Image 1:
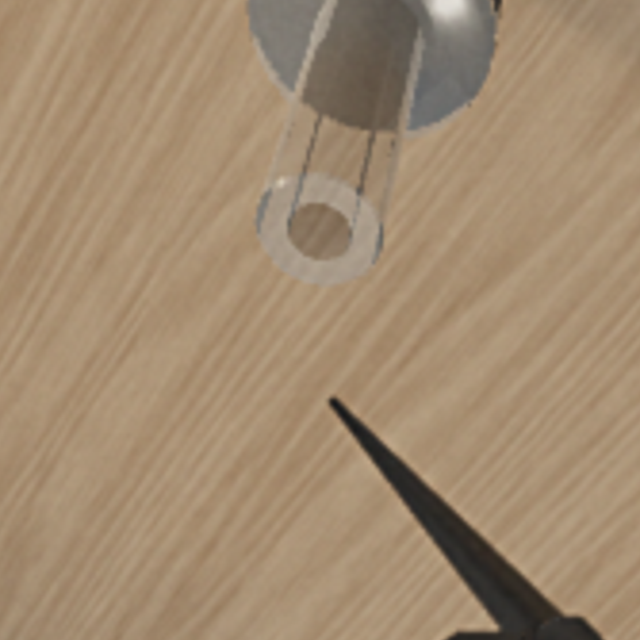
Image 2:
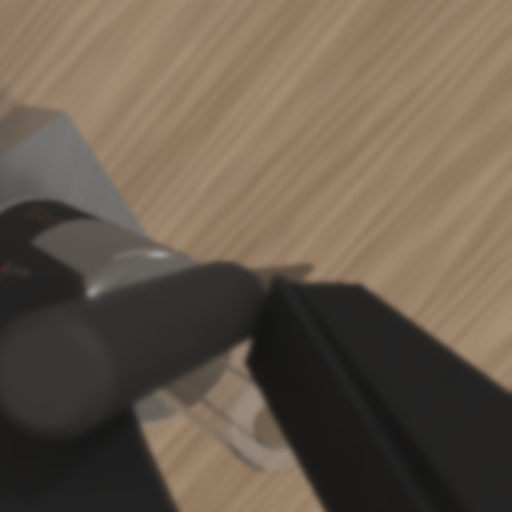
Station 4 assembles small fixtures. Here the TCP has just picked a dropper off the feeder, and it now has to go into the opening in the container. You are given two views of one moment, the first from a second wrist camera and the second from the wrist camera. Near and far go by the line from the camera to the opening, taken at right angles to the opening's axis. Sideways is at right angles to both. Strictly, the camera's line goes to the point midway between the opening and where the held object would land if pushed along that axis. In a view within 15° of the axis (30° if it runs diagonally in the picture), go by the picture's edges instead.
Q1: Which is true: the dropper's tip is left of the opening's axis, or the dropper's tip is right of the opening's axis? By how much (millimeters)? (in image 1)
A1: Right, 5.8 mm
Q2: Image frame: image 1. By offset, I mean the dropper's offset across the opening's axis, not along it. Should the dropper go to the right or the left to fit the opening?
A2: It should go to the left.
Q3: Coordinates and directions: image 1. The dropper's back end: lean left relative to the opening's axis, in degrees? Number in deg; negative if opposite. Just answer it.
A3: -33.8
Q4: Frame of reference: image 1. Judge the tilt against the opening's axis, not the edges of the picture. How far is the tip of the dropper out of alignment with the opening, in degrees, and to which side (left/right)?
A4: 33.8 degrees, left
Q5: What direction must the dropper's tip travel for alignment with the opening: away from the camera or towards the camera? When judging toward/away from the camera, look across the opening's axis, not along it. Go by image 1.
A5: Towards
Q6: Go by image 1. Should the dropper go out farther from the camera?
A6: No
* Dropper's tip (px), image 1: (332, 400)
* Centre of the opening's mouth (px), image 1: (319, 231)
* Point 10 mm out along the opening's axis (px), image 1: (306, 280)
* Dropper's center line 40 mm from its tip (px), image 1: (510, 599)
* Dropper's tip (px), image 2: (308, 267)
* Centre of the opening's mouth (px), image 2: (278, 425)
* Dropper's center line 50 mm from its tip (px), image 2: (217, 305)
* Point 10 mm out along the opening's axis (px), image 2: (312, 448)
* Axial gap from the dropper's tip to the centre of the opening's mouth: 0.5 mm
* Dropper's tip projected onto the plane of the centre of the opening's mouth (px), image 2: (306, 267)
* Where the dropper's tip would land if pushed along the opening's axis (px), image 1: (333, 398)
